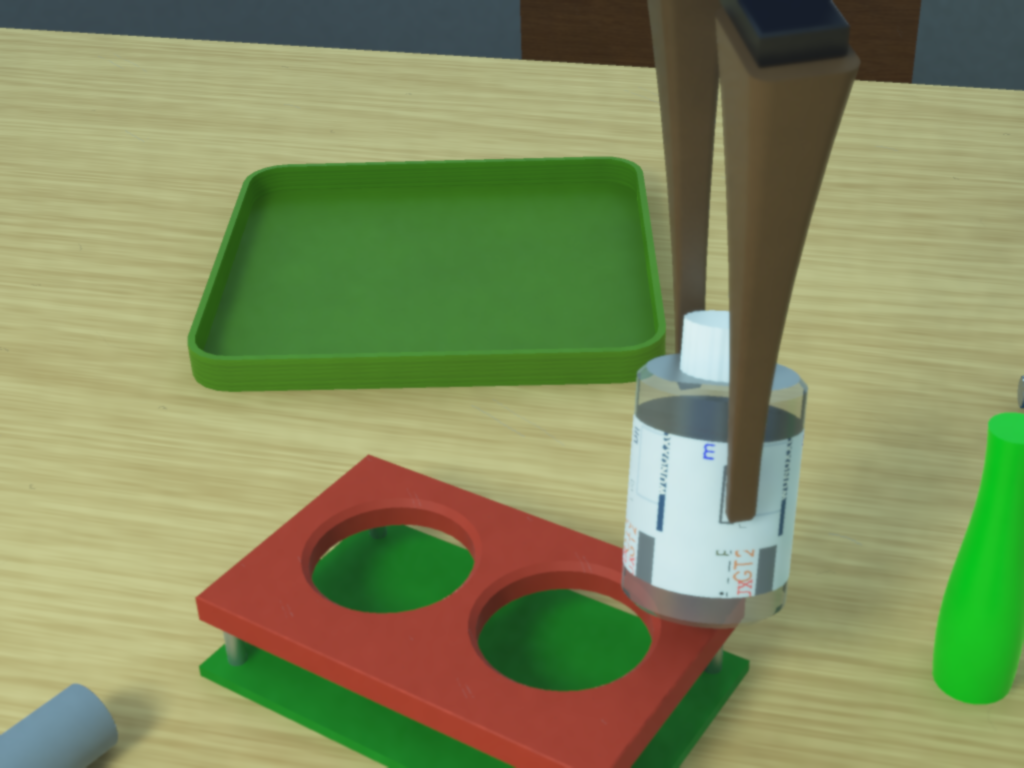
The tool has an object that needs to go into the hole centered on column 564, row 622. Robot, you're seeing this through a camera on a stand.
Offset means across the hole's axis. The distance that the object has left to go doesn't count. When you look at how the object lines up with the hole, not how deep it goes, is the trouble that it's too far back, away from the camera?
No
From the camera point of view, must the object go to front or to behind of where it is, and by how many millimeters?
To behind, 2 mm
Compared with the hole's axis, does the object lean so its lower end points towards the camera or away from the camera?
towards
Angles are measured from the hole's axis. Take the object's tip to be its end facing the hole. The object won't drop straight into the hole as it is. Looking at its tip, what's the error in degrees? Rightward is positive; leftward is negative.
-3°
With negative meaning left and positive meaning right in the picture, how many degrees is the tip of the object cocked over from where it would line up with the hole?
-3°
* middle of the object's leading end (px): [702, 597]
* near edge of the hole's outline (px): [559, 685]
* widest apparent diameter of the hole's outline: 177 px
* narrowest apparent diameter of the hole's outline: 120 px
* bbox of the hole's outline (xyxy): [475, 565, 652, 685]
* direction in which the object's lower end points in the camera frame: [-0.05, 0.96, 0.26]
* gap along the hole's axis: 10 mm
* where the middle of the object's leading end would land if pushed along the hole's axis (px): [700, 631]
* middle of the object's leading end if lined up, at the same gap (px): [563, 589]
